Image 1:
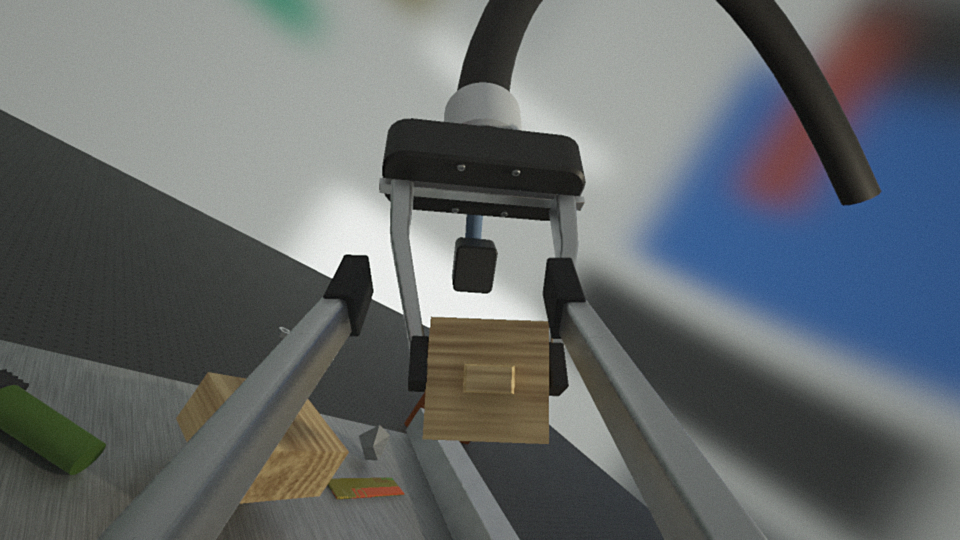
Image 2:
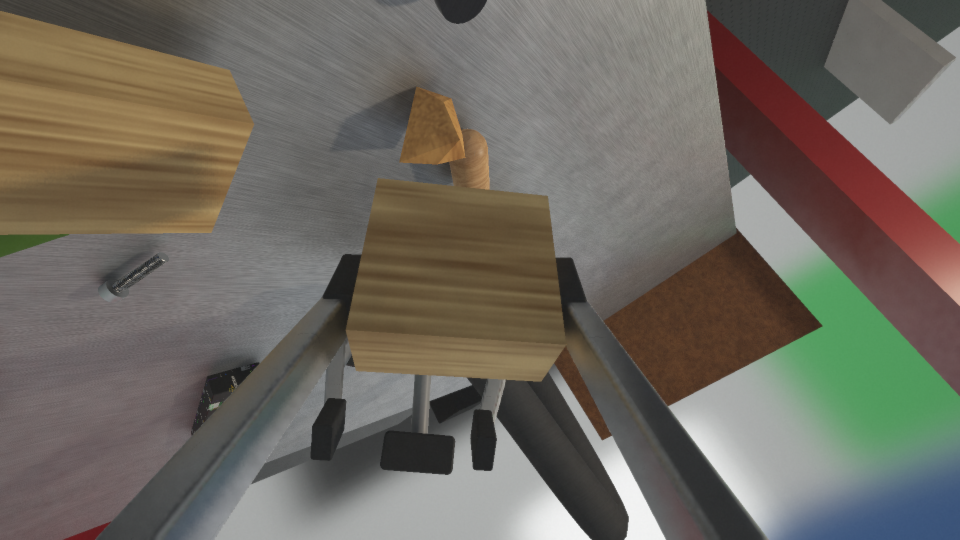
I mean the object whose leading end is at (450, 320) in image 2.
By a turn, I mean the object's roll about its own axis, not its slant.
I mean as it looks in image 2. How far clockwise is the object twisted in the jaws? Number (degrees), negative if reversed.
0
